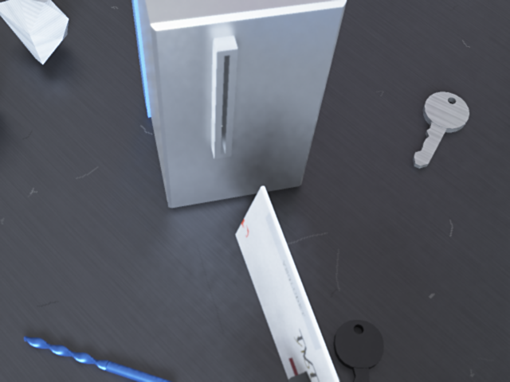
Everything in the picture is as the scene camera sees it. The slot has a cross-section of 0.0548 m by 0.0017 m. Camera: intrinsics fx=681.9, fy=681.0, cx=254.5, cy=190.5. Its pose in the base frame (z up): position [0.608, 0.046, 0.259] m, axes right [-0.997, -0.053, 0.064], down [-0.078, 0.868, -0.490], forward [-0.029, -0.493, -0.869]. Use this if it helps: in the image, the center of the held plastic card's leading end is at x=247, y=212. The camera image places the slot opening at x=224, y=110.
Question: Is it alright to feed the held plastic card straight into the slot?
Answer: No. Swing the held plastic card's tail end 6° to the left and 14° nearer to the camera, pivoting on its tip. Move the held plastic card 0.9 mm to the right and 5.6 mm nearer to the camera. Then slide it straight in.
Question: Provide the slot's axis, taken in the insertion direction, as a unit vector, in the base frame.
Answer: [0.28, -0.96, 0.00]
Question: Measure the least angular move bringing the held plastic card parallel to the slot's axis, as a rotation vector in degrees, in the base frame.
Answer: [12, 3, -8]
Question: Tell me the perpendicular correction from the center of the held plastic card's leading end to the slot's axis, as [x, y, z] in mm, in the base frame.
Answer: [0.0, 0.0, 5.7]
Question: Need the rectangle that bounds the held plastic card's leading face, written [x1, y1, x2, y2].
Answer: [235, 187, 263, 233]
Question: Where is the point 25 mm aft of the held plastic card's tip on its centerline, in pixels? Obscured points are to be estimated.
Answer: x=275, y=287
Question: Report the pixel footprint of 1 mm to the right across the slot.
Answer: 3.0
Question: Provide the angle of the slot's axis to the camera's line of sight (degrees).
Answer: 55°
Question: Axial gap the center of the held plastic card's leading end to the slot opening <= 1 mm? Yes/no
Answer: No
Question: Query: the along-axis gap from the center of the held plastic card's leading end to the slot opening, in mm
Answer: 36.3 mm
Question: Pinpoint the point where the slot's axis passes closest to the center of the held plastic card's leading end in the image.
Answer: x=248, y=204
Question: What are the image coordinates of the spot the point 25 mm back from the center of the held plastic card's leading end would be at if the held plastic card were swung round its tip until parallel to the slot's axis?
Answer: x=266, y=285
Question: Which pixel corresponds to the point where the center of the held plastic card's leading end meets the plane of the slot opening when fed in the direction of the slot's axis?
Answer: x=224, y=119
